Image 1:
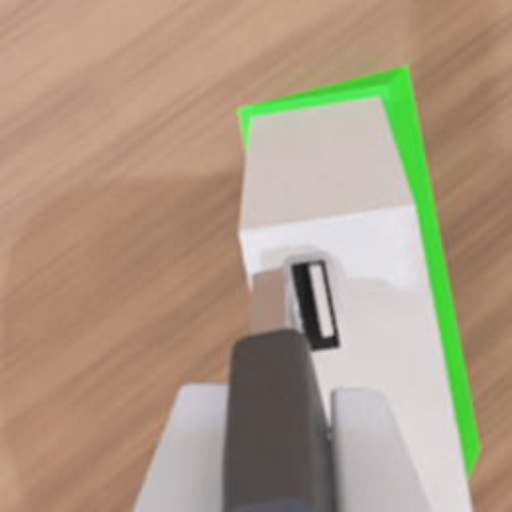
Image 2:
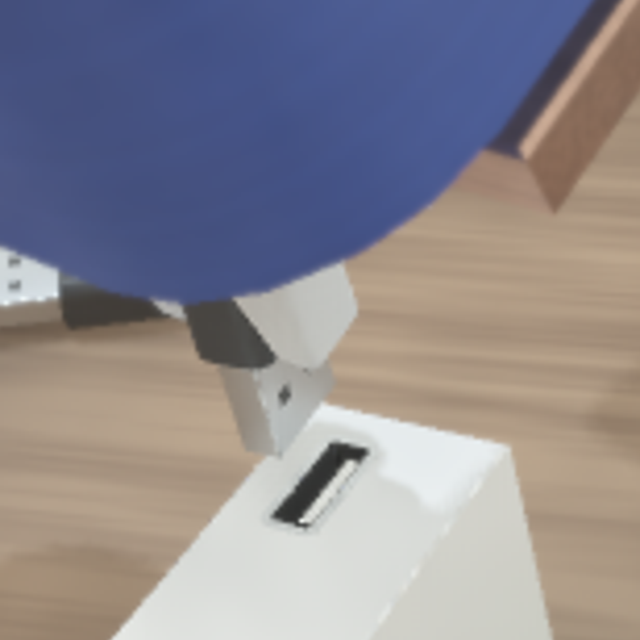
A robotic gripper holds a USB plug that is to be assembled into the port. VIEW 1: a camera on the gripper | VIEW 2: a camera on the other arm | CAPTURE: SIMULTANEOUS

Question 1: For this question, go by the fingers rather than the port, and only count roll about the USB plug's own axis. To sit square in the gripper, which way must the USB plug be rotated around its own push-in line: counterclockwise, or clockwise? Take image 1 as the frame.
It must be rotated clockwise, by 13 degrees.
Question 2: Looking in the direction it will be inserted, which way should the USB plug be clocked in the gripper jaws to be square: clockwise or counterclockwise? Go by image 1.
Clockwise
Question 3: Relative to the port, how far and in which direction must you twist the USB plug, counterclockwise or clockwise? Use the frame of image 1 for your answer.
Twist it 3° clockwise.
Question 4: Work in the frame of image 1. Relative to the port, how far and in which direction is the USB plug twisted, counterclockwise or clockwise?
It's twisted 3° counterclockwise.
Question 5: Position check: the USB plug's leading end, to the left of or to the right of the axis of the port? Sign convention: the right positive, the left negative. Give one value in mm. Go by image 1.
-5
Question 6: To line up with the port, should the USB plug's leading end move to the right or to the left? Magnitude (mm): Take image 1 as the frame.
right, 5 mm
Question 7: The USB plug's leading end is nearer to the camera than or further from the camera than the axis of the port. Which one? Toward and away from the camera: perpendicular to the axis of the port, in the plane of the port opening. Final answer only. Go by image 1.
nearer
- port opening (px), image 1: [315, 305]
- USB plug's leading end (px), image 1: [279, 313]
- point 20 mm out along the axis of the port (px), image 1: [323, 433]
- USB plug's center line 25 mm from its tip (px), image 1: [280, 498]
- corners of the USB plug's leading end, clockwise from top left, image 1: [251, 271], [285, 264], [307, 354], [273, 361]
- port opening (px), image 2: [321, 484]
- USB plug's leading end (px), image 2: [291, 418]
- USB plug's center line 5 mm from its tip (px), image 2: [280, 380]
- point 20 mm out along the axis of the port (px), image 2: [274, 328]
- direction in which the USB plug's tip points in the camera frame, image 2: [0.25, 0.77, 0.58]
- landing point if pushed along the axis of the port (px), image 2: [302, 455]
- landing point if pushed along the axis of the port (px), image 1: [279, 287]
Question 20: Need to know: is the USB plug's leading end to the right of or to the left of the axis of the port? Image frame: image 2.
left
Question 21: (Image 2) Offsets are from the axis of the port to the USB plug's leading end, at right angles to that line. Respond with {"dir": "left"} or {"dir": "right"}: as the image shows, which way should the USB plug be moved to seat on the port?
{"dir": "right"}
